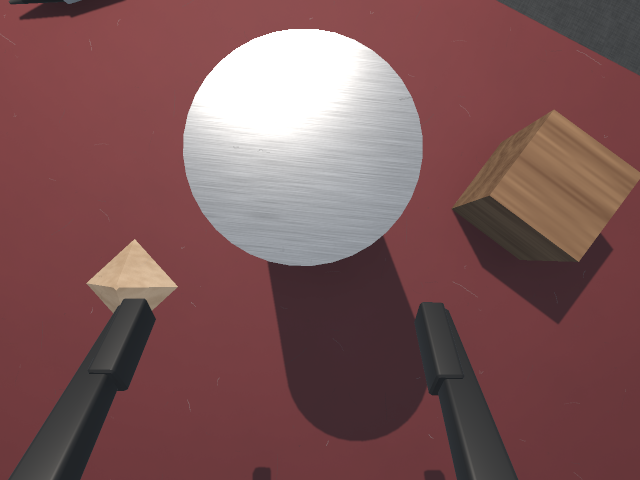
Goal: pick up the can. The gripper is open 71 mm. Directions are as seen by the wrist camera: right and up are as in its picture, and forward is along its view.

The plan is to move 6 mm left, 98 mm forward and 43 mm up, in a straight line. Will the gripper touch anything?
Yes

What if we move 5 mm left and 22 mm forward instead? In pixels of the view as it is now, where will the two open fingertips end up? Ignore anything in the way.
(166, 296) and (383, 299)

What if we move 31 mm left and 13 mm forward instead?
(70, 300) and (303, 303)

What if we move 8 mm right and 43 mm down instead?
(180, 469) and (445, 473)

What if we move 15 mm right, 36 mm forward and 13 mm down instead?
(239, 326) and (432, 328)
